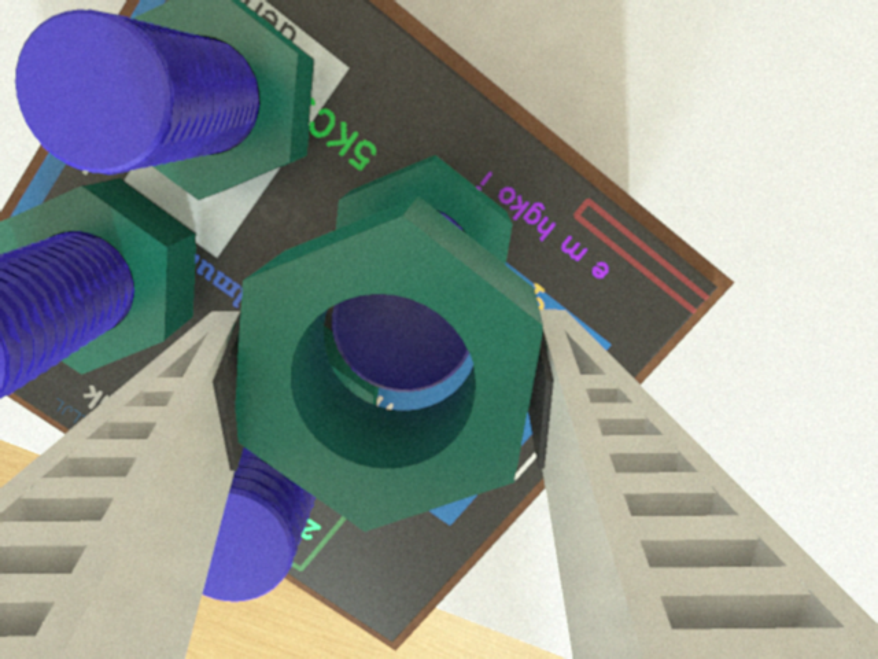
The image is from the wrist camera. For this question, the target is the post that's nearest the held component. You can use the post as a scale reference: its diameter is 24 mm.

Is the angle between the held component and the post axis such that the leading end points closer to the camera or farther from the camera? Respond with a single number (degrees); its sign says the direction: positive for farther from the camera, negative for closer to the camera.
-0.6
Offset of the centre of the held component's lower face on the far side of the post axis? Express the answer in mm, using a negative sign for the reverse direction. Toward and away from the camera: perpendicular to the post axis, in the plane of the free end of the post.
1
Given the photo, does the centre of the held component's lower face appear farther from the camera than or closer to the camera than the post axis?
Farther
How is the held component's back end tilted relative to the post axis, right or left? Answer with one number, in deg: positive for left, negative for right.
2.4
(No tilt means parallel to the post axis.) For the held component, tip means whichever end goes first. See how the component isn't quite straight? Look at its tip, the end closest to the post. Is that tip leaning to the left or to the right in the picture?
Right
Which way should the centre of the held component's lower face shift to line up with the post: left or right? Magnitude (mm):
0 mm
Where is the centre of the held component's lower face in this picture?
(400, 337)
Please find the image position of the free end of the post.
(403, 326)
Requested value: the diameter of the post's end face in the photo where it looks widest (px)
137 px
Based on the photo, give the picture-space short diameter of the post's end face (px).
130 px
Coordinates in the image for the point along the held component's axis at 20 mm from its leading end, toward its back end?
(382, 383)
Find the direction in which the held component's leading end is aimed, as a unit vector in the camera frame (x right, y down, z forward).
[0.07, -0.29, 0.96]
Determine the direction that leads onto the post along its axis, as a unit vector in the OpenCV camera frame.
[0.02, -0.29, 0.96]
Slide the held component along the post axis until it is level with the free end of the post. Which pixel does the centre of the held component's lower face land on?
(401, 333)
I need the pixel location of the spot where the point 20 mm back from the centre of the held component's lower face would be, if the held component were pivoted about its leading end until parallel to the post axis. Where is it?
(389, 383)
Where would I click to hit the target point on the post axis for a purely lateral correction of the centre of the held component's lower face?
(402, 330)
